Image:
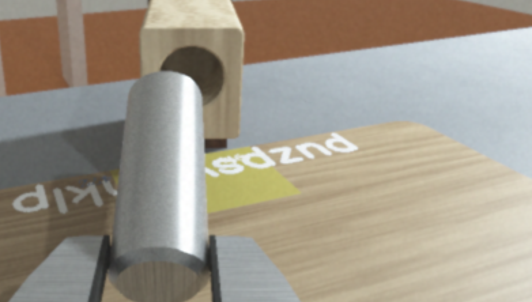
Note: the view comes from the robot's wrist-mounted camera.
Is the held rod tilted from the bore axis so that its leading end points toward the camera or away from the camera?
toward
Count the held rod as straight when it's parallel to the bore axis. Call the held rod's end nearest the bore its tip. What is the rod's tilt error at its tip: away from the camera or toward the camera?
The tip is off by 19° toward the camera.
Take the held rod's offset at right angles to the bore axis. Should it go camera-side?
No.
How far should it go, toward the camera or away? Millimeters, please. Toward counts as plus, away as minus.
-4 mm
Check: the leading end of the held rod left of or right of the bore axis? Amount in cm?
left, 0.8 cm
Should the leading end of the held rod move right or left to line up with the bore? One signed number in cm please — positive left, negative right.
-0.8
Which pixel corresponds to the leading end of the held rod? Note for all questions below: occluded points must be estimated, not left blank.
(165, 96)
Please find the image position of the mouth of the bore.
(191, 78)
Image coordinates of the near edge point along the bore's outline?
(192, 46)
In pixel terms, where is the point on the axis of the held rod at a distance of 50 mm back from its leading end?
(160, 234)
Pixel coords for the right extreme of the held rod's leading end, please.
(195, 96)
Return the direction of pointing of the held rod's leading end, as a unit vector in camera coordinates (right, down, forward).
[0.00, -0.66, 0.75]
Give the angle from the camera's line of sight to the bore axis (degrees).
19 deg
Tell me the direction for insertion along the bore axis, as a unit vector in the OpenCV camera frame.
[0.00, -0.37, 0.93]
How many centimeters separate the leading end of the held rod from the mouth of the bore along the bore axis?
2.8 cm
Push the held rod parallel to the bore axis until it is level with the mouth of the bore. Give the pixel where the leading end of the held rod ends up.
(167, 67)
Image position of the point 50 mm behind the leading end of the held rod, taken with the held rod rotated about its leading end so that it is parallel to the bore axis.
(157, 177)
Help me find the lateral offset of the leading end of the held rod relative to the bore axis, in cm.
0.9 cm
